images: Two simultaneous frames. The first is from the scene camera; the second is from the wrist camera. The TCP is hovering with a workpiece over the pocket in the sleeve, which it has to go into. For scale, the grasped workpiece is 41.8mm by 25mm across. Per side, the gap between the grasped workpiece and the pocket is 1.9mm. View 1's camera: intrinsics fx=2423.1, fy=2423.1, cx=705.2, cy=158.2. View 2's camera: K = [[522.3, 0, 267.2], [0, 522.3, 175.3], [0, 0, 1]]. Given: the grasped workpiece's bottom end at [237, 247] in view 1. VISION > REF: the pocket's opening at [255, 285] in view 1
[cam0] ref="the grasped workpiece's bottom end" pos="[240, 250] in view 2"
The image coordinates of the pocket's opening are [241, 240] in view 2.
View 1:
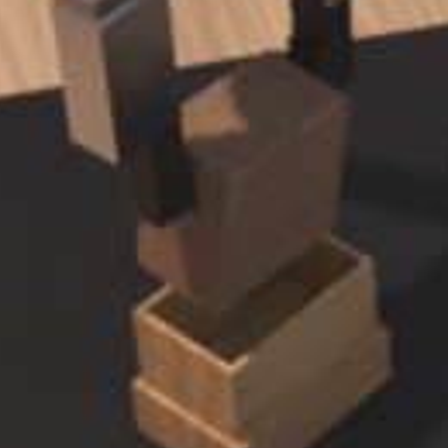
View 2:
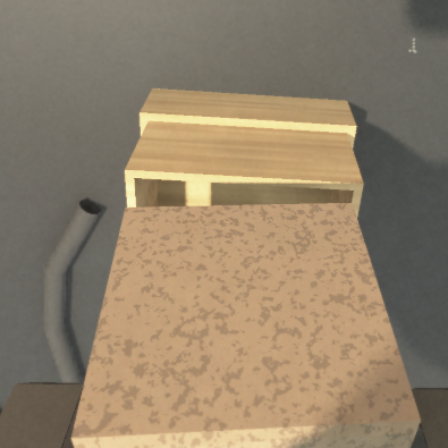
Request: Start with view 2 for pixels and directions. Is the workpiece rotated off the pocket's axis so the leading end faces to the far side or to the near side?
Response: Near side
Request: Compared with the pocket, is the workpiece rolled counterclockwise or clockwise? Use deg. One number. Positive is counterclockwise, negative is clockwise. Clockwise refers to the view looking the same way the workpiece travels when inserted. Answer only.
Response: 2
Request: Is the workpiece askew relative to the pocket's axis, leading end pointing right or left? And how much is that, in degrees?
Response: Left, 4°
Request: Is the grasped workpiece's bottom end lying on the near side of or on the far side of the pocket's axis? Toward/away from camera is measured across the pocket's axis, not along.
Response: Near side
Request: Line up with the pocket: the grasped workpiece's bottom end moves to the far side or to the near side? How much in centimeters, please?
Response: Far side, 0.48 cm
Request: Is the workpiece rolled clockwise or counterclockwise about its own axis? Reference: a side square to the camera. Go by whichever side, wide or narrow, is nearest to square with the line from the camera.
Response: Clockwise
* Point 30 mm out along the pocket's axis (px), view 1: [246, 194]
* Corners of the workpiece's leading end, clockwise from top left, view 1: [143, 265], [257, 184], [328, 230], [216, 315]
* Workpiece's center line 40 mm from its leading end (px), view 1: [247, 124]
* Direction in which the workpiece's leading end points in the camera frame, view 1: [-0.18, 0.73, 0.66]
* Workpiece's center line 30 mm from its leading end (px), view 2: [245, 387]
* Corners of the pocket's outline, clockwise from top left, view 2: [134, 177], [353, 190], [335, 294], [141, 285]
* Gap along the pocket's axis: 0.98 cm
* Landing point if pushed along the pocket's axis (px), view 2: [242, 222]
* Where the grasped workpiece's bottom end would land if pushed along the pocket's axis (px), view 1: [240, 277]
